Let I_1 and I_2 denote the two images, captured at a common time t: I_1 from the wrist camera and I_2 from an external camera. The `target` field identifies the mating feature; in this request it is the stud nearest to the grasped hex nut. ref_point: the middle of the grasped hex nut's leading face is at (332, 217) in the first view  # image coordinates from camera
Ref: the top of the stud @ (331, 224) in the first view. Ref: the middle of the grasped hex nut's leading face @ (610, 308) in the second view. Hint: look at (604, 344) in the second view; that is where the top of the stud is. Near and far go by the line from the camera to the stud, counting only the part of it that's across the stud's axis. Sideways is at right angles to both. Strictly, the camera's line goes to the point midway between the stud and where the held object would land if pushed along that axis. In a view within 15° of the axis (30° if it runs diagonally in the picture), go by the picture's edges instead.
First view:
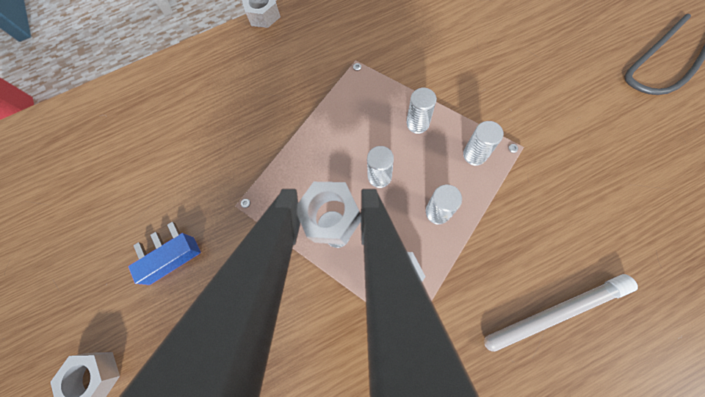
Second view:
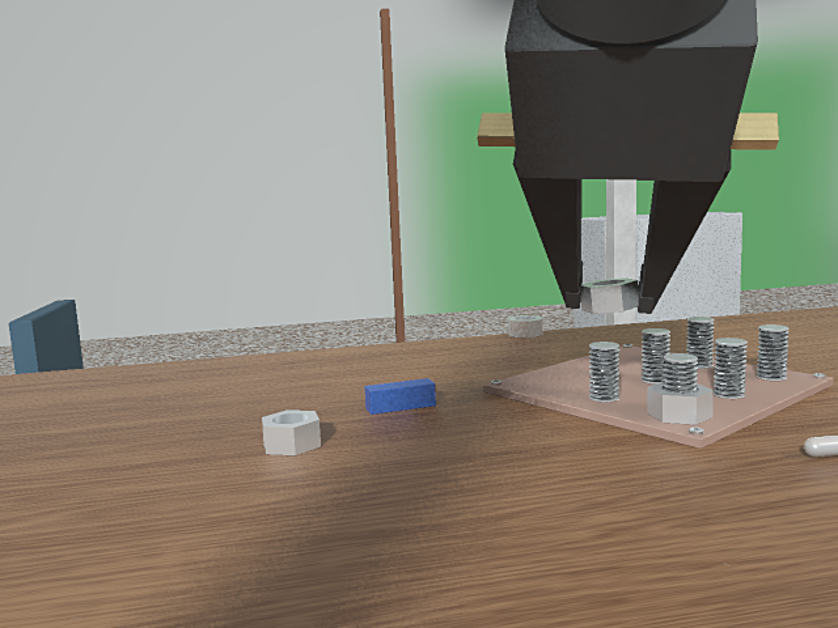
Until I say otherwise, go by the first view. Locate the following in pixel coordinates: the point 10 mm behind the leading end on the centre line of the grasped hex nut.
(328, 211)
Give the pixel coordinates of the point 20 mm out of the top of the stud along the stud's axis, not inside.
(325, 214)
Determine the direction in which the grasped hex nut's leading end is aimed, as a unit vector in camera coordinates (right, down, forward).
[0.16, 0.31, 0.94]
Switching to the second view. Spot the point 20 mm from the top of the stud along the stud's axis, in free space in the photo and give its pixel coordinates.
(604, 306)
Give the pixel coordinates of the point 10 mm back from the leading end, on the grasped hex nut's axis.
(608, 289)
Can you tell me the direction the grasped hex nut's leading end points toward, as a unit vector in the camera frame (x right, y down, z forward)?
[0.13, 0.98, 0.14]
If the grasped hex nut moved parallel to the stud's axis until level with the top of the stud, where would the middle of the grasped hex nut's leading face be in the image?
(610, 345)
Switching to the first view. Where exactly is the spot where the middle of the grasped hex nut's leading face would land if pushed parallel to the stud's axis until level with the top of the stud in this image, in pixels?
(337, 226)
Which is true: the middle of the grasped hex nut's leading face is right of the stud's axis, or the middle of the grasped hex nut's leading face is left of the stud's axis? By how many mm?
2 mm right
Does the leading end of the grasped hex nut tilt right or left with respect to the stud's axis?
Right
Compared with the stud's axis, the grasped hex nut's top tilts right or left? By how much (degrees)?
5° left
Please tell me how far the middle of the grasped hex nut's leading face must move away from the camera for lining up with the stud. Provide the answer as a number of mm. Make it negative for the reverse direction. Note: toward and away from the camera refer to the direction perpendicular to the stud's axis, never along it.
3
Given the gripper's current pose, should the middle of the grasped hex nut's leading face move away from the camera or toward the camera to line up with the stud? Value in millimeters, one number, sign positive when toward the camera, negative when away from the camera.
-3
